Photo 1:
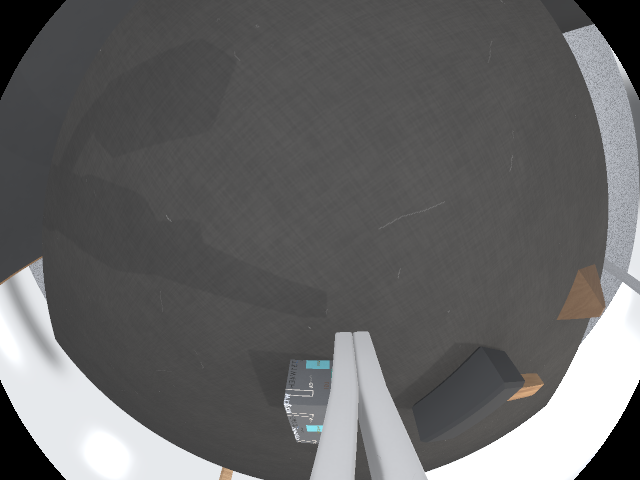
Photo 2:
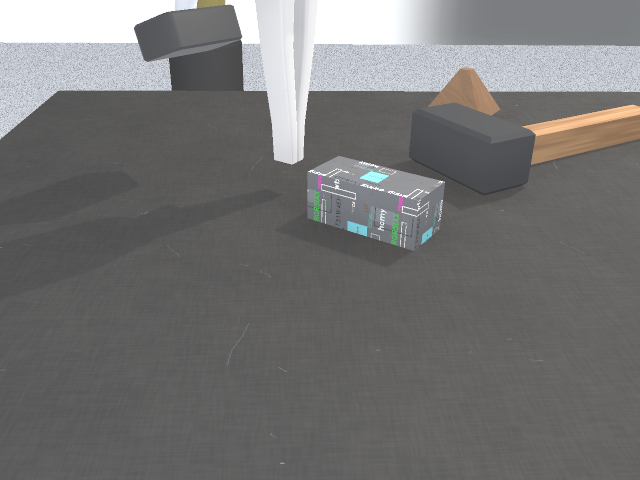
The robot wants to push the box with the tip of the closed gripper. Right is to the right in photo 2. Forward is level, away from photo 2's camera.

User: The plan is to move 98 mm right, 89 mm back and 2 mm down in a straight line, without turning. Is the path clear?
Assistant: No
